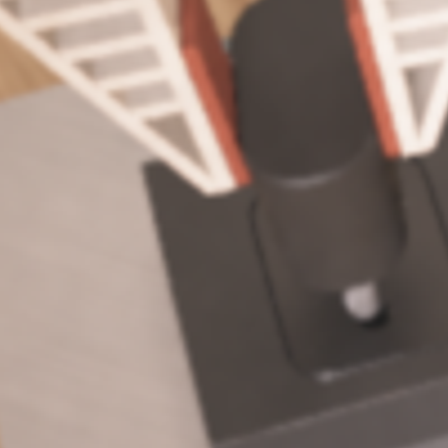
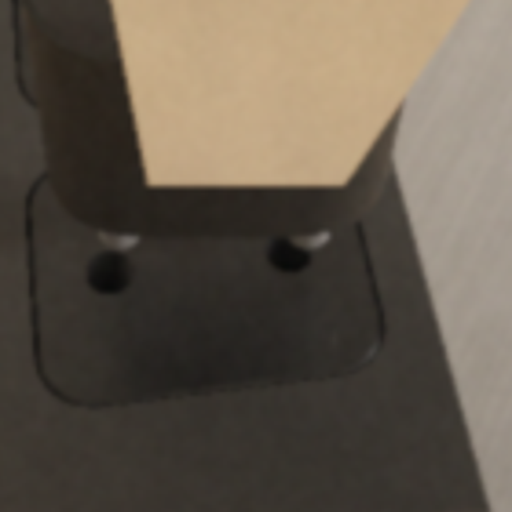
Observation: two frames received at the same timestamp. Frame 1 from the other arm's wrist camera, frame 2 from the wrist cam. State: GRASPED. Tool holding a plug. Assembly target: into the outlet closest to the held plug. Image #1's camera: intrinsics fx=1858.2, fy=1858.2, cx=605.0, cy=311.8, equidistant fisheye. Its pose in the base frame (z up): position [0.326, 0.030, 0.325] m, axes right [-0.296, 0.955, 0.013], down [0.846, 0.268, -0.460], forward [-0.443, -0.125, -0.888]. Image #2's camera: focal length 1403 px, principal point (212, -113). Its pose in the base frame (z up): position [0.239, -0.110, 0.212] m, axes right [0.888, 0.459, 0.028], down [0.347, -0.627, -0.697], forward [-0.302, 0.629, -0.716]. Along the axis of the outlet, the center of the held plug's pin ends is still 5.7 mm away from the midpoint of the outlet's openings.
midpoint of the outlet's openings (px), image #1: (358, 261)
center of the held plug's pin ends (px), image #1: (357, 249)
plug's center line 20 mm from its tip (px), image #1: (333, 179)
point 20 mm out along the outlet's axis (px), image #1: (343, 193)
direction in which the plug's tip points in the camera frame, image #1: [0.05, 0.46, 0.89]
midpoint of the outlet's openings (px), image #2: (200, 261)
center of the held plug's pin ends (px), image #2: (213, 231)
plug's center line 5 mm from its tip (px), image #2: (214, 207)
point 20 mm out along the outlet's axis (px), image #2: (204, 155)
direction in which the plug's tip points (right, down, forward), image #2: [-0.02, 0.65, 0.76]
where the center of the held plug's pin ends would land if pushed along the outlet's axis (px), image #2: (212, 259)
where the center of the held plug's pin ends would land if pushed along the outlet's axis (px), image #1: (361, 268)
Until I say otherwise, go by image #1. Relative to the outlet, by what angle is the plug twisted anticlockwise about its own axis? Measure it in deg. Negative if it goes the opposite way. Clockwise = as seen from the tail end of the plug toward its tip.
-8
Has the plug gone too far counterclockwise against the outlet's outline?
No
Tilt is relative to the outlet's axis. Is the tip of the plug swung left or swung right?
It's swung right.
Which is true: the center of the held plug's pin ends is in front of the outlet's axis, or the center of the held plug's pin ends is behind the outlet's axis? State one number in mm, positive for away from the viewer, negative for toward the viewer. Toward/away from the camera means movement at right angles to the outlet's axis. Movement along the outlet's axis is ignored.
-1.3
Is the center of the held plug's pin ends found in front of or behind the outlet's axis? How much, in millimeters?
1.3 mm in front
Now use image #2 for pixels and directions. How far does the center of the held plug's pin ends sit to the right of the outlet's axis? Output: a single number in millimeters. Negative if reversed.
1.2
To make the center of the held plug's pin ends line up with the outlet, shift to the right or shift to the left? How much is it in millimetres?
1.2 mm left
